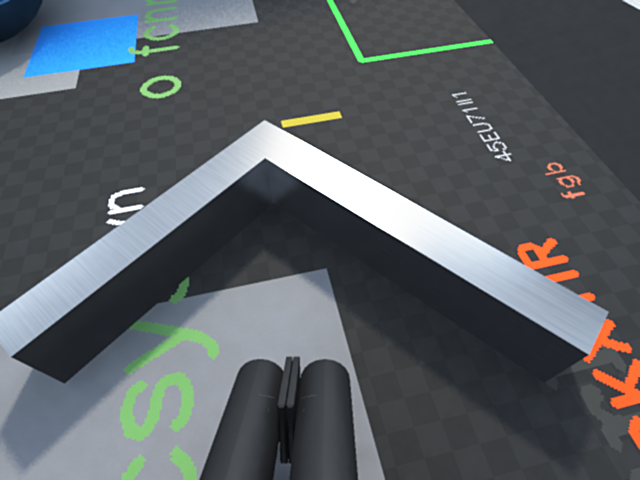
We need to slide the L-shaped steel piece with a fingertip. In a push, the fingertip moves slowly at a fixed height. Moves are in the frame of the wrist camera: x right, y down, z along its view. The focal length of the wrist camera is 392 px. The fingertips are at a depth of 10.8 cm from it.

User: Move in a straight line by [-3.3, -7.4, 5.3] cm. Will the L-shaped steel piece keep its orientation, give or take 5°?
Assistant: No

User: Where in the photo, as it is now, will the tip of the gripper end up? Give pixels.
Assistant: [222, 154]
